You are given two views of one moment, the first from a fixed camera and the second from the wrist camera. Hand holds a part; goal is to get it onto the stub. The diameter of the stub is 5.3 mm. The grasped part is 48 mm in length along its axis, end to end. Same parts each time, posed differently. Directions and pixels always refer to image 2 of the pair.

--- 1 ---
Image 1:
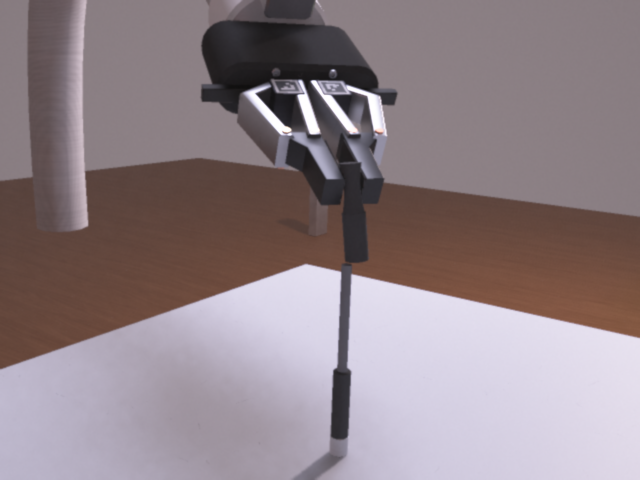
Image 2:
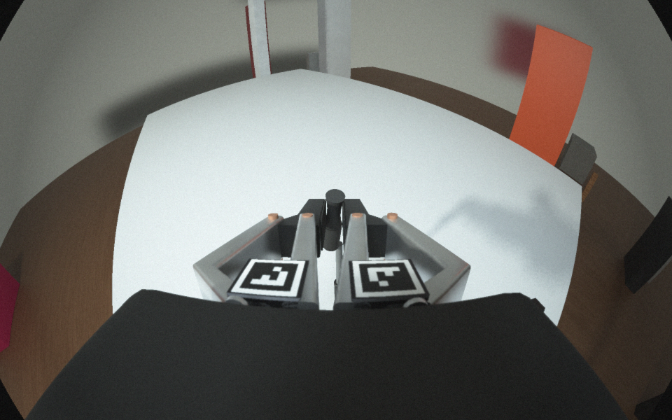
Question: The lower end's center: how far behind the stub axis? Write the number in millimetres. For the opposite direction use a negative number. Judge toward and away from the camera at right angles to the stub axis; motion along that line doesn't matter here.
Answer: -1
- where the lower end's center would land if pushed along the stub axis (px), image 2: [330, 245]

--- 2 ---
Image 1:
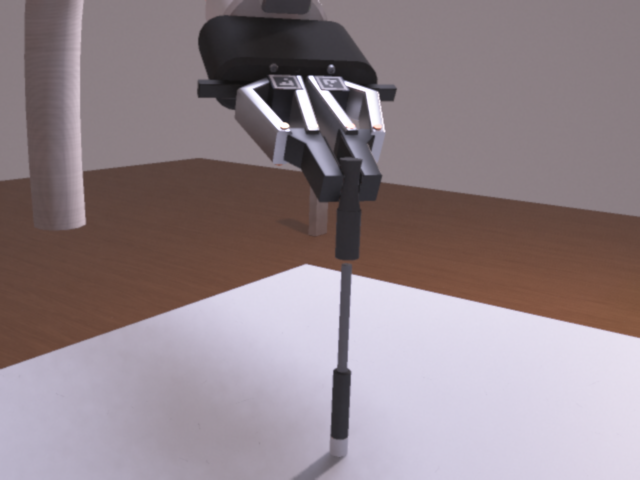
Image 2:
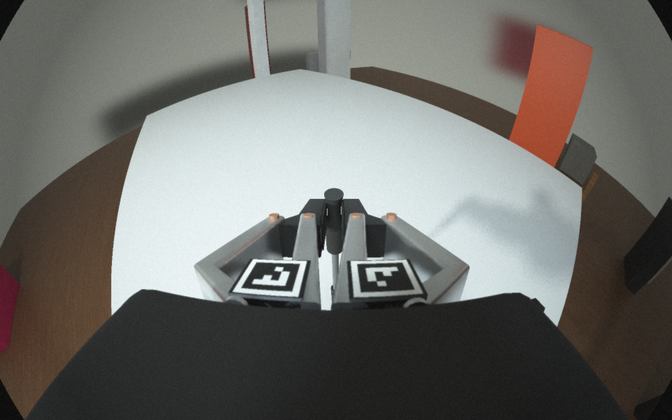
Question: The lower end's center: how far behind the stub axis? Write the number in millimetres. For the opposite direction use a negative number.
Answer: 0
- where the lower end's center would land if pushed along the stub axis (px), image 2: [335, 251]

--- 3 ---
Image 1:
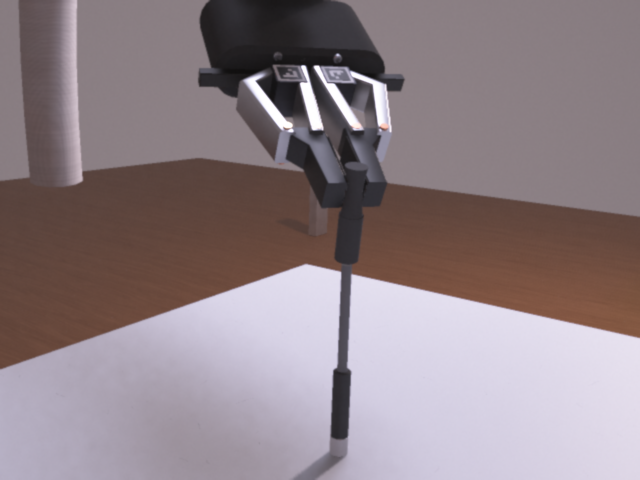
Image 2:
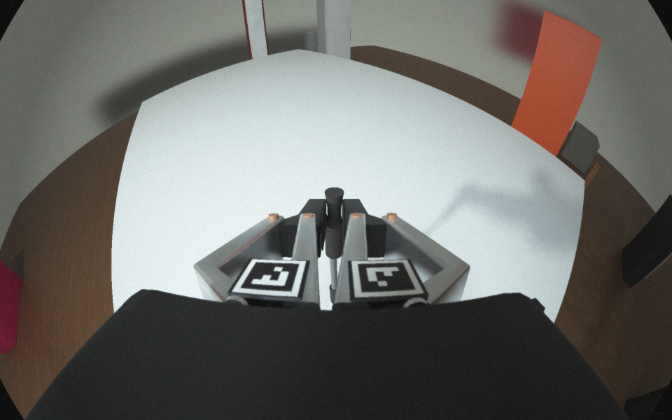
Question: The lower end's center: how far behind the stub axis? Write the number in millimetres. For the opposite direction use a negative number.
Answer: 1
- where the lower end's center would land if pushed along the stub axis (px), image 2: [334, 255]

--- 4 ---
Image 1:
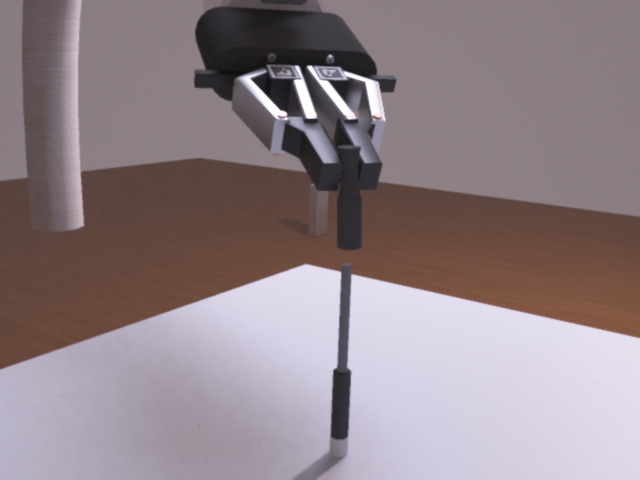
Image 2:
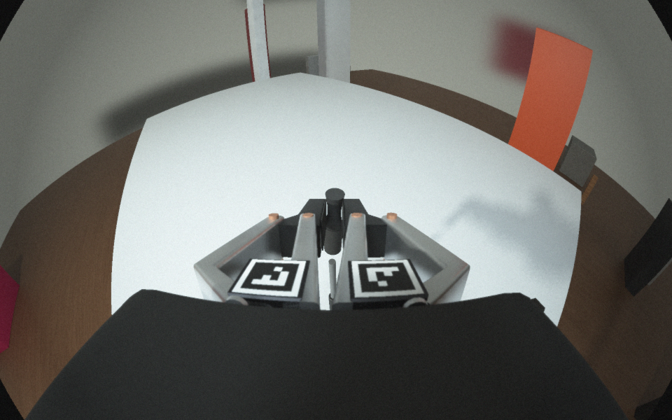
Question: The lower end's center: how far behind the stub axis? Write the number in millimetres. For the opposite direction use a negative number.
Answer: 4
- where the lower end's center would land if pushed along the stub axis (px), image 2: [333, 256]

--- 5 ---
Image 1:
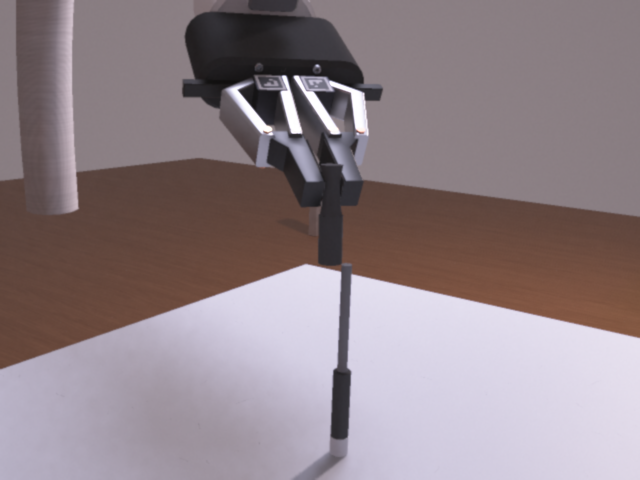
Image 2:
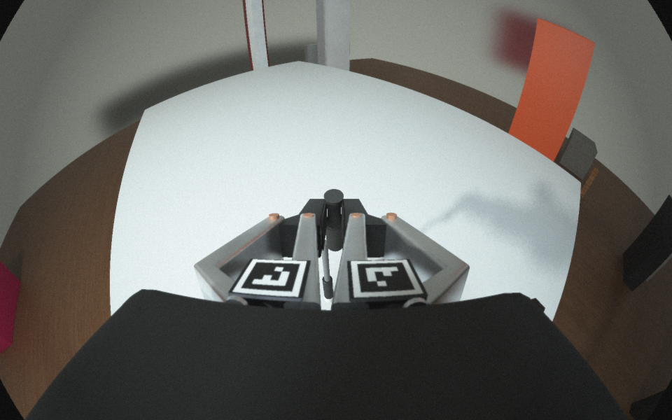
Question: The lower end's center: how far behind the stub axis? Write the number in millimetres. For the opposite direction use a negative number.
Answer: -3
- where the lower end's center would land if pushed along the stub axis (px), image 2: [335, 244]

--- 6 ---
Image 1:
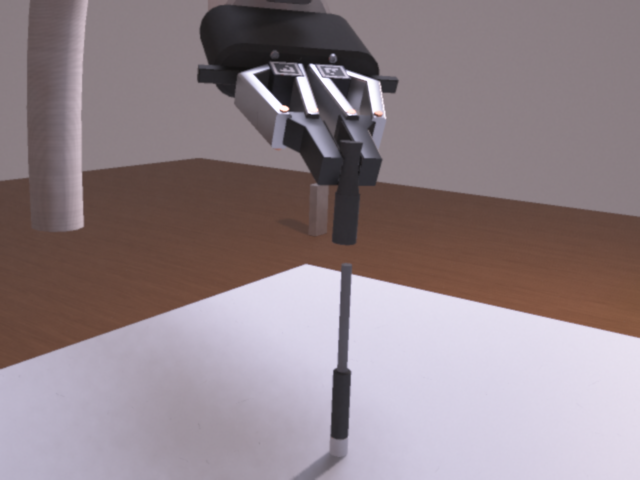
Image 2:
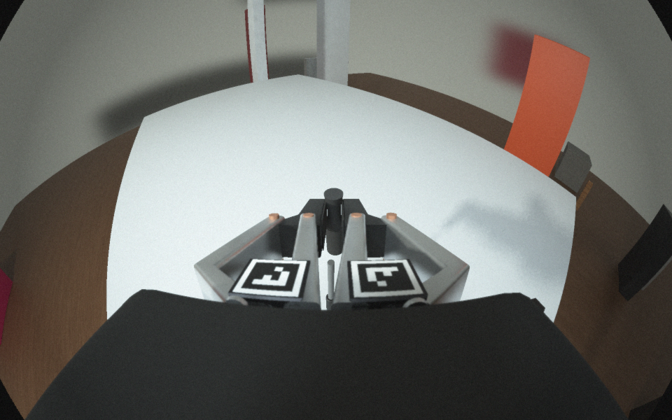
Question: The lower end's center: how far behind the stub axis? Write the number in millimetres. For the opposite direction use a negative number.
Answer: 3
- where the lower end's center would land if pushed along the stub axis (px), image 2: [335, 259]
